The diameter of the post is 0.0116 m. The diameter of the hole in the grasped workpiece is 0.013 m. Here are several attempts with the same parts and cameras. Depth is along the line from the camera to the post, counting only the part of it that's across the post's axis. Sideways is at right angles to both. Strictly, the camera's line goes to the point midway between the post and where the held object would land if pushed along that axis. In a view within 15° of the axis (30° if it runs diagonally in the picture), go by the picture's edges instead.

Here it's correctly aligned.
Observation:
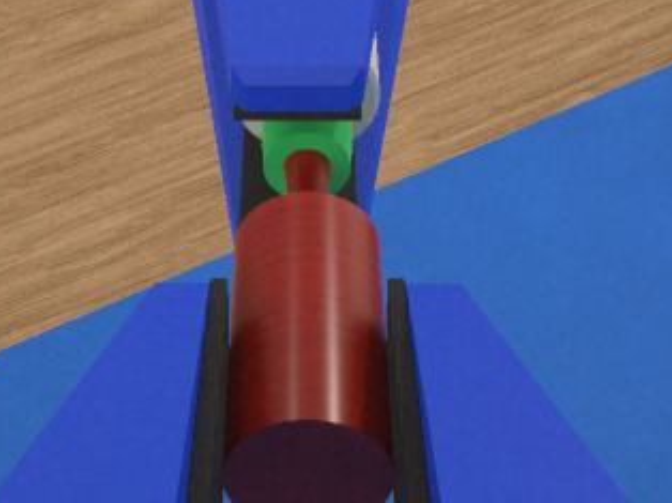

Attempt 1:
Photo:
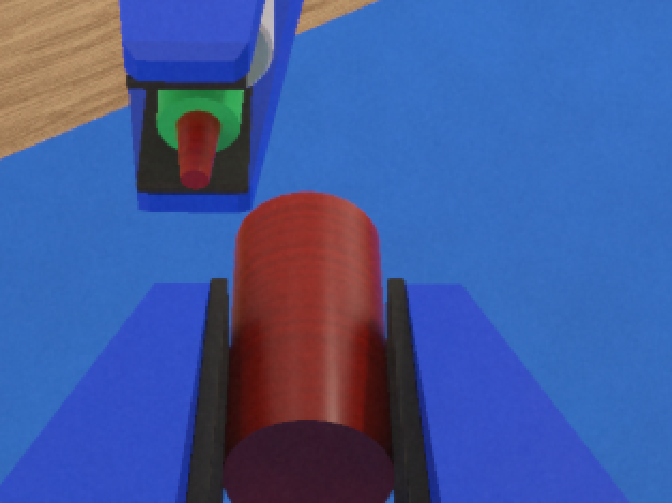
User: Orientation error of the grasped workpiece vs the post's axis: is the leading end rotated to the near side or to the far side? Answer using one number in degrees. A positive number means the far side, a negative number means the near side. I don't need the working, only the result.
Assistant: 9
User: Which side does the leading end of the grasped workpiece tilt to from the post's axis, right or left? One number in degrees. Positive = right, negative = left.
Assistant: 1
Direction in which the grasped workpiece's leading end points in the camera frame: [0.01, -0.49, 0.87]

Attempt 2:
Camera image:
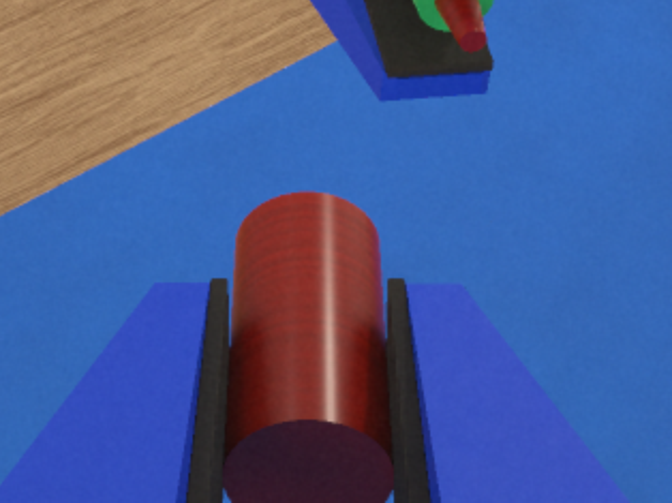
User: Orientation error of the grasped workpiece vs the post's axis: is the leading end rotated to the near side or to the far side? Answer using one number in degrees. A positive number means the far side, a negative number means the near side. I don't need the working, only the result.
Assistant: 6
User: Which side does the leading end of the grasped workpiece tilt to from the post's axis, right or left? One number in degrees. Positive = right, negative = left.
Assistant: 8
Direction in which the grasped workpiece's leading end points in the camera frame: [0.01, -0.49, 0.87]

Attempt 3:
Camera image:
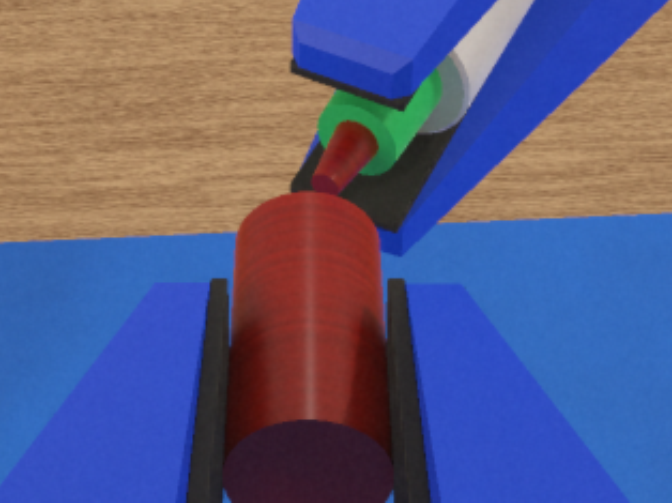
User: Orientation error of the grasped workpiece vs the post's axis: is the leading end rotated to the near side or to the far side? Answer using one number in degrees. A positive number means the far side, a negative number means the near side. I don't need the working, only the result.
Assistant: 14
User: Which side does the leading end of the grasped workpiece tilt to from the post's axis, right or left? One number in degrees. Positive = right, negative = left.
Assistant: -23
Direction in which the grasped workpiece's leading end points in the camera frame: [0.01, -0.49, 0.87]

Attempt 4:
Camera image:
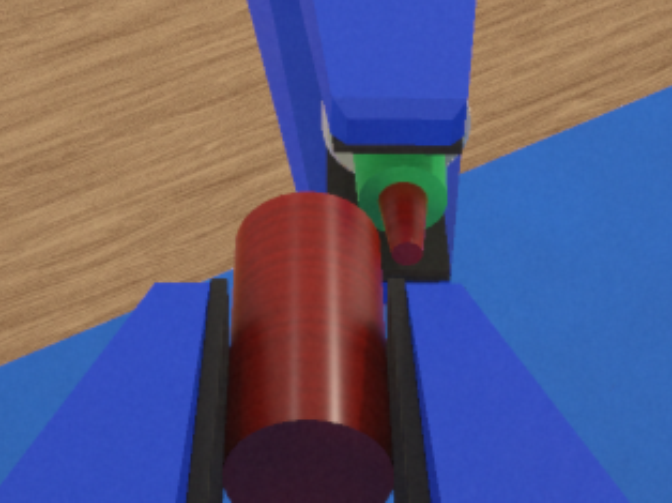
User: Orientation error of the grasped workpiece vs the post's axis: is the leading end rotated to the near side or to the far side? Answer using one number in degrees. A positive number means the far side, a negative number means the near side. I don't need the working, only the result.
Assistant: 0
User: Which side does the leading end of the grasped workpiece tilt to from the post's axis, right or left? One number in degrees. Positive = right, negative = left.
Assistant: 0
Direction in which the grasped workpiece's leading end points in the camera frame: [0.01, -0.49, 0.87]

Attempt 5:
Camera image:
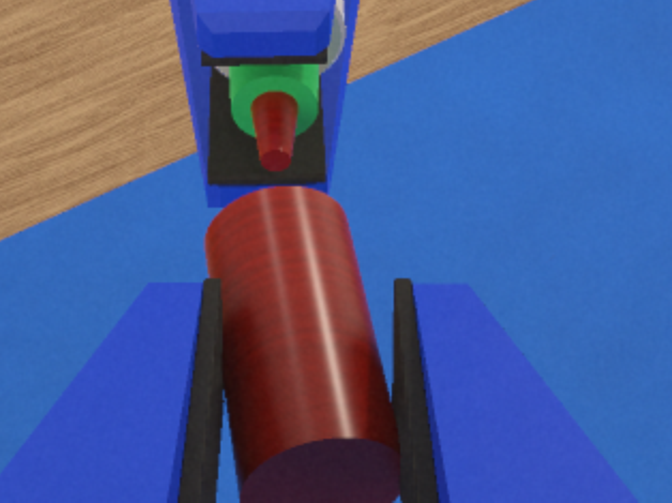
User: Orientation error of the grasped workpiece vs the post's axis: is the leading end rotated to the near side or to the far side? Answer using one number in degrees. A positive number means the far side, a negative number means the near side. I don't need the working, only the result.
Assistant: -2
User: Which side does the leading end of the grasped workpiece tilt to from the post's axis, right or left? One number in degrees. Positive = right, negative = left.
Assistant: -8
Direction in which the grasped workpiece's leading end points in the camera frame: [-0.15, -0.58, 0.80]

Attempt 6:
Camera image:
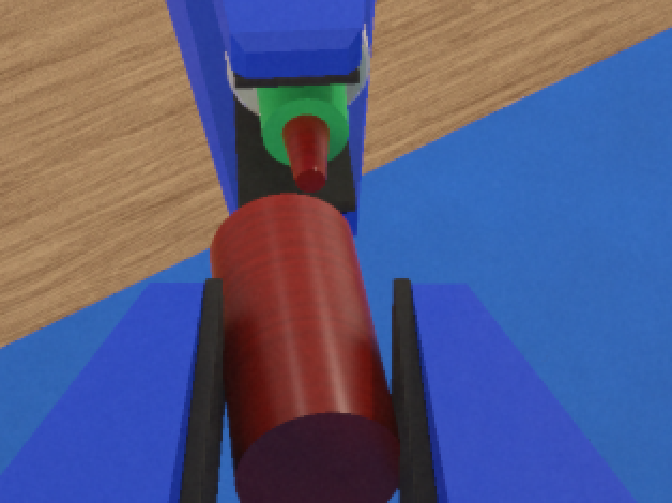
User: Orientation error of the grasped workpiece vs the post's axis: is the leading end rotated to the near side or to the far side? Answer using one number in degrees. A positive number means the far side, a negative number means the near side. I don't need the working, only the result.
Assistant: 1
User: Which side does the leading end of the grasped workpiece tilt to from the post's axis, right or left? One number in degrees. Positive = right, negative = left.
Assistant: -4
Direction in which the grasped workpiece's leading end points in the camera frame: [-0.12, -0.46, 0.88]

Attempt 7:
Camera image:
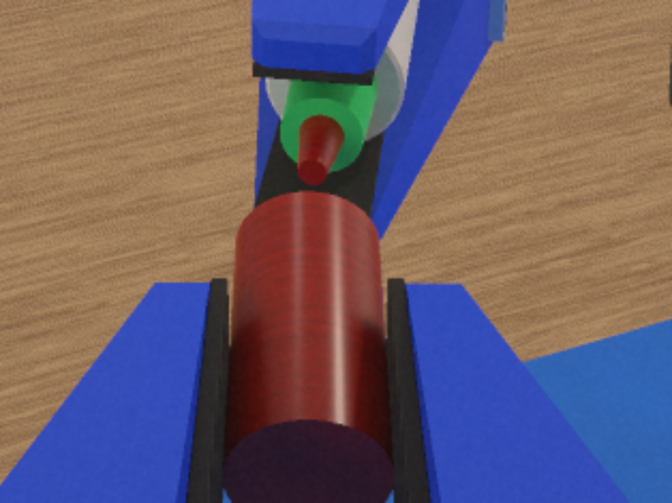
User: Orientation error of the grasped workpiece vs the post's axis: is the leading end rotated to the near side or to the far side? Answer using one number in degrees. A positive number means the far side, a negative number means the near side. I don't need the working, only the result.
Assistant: -8
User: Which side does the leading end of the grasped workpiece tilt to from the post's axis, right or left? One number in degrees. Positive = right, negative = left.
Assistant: -10
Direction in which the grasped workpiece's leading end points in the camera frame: [0.01, -0.49, 0.87]
